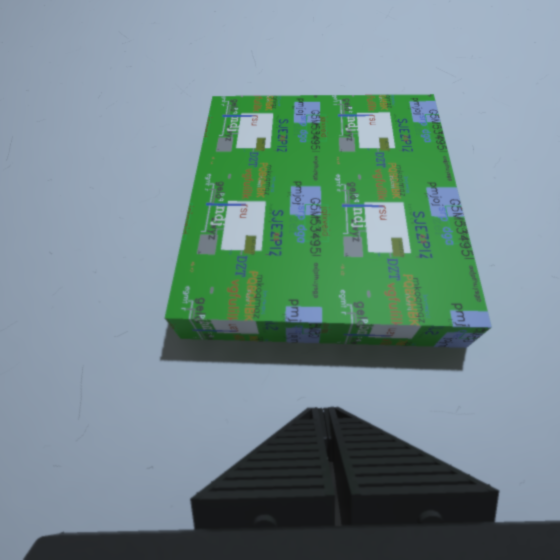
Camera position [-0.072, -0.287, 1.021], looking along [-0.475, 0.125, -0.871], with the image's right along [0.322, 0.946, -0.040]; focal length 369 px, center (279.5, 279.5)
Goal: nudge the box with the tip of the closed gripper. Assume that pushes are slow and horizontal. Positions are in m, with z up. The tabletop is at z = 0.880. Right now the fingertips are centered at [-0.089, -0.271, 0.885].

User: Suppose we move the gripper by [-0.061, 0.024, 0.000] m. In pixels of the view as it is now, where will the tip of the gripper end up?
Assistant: [321, 258]

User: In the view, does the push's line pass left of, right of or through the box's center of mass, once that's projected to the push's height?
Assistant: Through it

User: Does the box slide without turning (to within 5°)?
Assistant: Yes

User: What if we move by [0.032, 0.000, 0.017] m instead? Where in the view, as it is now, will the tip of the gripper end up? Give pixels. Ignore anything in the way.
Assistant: [372, 528]

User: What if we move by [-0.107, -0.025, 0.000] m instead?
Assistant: [189, 213]

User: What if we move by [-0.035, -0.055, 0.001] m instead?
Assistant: [149, 377]
